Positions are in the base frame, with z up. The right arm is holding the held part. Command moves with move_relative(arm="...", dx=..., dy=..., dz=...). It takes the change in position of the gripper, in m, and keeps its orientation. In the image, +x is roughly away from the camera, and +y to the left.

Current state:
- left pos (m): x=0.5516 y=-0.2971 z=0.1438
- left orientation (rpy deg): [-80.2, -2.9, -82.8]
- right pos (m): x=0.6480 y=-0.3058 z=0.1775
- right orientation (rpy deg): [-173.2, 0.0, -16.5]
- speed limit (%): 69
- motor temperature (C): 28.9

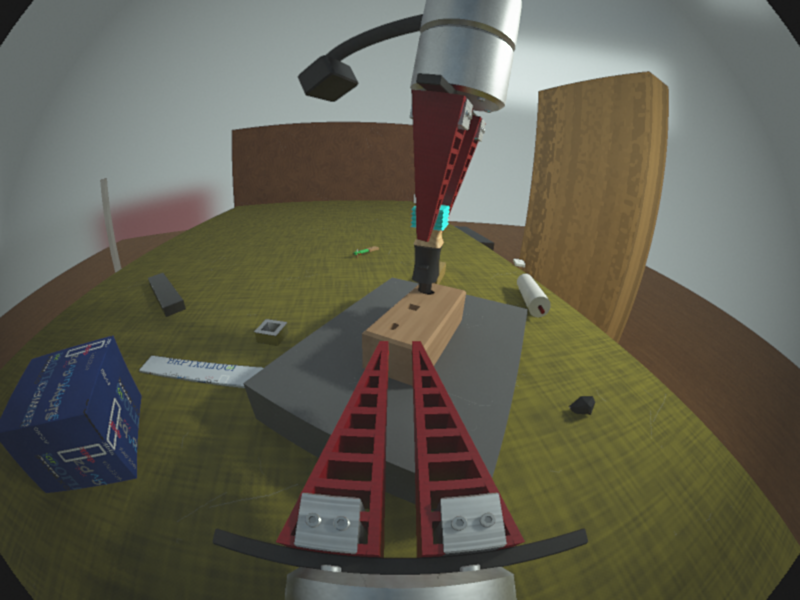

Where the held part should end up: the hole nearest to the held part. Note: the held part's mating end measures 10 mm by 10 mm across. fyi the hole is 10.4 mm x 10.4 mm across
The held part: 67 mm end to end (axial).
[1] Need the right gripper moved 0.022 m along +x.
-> move_relative(arm="right", dx=0.0220, dy=0.0000, dz=0.0000)

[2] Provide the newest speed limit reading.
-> 69%
